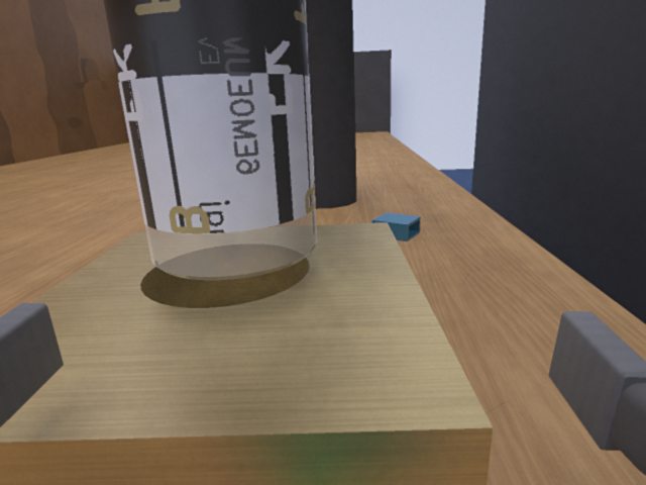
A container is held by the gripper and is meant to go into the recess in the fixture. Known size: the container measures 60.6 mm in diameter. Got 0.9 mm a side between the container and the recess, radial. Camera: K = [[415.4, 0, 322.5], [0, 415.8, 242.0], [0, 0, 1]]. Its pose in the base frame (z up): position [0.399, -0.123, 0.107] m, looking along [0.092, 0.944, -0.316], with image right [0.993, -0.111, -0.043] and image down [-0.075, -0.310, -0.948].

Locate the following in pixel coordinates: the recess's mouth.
(228, 270)

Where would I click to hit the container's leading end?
(237, 250)

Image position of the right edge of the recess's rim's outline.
(307, 259)

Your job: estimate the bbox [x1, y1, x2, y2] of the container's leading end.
[158, 228, 311, 280]

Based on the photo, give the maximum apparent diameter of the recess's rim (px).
170 px

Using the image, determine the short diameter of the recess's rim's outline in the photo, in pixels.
60 px

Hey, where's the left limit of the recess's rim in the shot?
(141, 281)

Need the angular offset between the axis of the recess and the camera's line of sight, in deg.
69°

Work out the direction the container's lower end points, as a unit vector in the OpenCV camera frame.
[0.04, 0.95, 0.32]

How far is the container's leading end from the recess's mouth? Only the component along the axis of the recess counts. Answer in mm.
7.6 mm

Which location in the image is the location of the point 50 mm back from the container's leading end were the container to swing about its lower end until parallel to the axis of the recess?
(221, 111)

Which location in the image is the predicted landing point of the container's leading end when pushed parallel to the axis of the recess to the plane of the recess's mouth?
(239, 268)

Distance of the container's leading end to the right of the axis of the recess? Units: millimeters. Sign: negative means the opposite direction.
4.3

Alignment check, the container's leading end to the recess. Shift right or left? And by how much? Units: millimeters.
Left, 4.3 mm

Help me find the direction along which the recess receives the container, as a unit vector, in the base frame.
[0.00, 0.00, -1.00]

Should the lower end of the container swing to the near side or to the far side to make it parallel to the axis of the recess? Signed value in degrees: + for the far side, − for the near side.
0

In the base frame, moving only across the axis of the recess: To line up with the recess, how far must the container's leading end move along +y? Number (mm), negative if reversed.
-0.5

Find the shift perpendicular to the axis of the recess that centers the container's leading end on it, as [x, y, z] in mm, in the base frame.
[-4.3, -0.5, 0.0]

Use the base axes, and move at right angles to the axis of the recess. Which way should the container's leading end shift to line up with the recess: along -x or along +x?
-x
